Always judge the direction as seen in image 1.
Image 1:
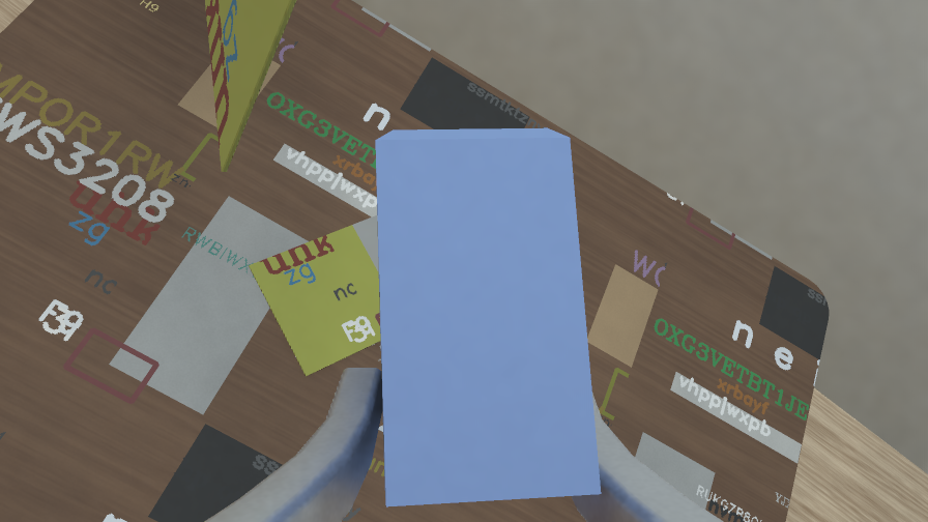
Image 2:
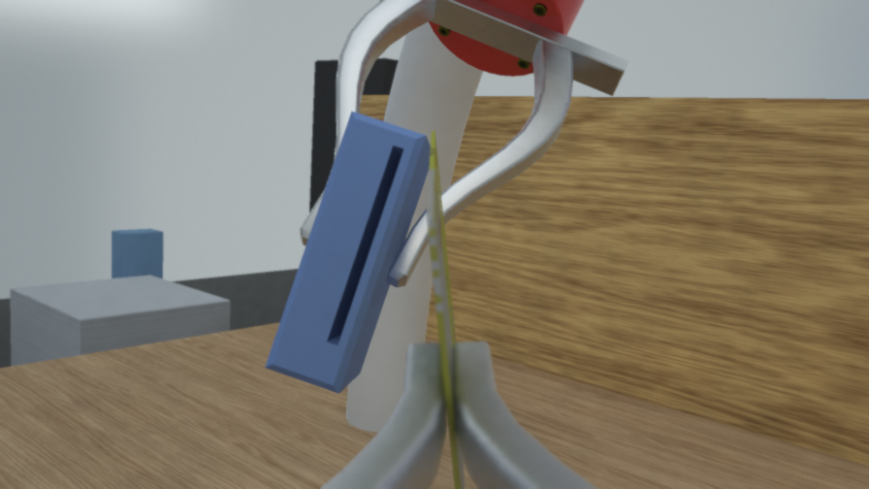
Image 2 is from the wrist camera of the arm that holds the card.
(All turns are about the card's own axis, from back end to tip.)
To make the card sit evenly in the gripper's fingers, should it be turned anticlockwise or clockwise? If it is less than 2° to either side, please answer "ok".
anticlockwise
